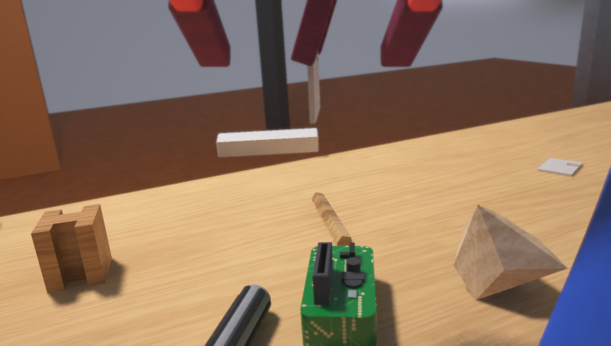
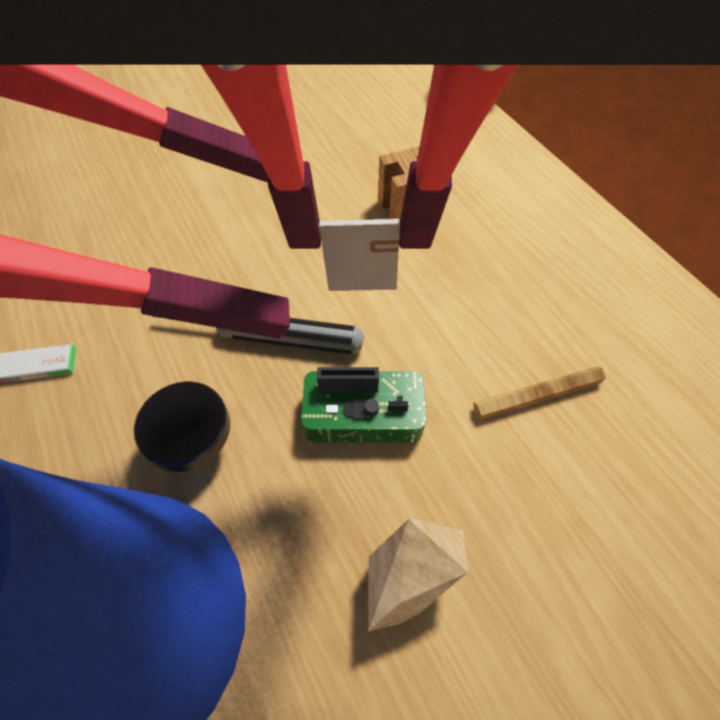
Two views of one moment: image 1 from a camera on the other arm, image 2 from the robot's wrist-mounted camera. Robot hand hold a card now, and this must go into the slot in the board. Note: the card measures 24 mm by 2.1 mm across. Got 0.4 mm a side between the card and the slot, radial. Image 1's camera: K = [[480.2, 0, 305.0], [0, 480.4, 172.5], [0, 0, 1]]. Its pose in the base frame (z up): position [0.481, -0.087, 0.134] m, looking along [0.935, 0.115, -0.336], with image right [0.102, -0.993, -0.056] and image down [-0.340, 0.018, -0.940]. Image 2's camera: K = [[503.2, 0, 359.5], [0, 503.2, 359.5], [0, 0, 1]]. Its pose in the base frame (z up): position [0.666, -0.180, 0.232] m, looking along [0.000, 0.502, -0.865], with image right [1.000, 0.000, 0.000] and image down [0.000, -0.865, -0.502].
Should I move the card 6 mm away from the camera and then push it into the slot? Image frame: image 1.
Not yet. That move goes the wrong way. Swing the card's upper end 2° away from the camera, pivoting on its leading end. Shift the card 6 mm toward the camera. Then guide it straight in.
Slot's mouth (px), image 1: (322, 257)
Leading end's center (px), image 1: (315, 115)
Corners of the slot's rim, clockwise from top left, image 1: (321, 243), (327, 243), (324, 273), (317, 273)
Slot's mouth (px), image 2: (348, 372)
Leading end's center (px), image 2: (362, 288)
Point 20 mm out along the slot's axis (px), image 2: (347, 349)
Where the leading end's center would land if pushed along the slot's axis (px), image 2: (362, 371)
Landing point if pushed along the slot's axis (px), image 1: (322, 250)

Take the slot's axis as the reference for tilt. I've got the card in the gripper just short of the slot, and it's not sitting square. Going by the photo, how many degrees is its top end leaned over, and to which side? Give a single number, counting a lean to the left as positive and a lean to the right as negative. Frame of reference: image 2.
2°

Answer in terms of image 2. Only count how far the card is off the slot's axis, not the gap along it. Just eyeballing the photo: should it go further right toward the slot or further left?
It should go further left.
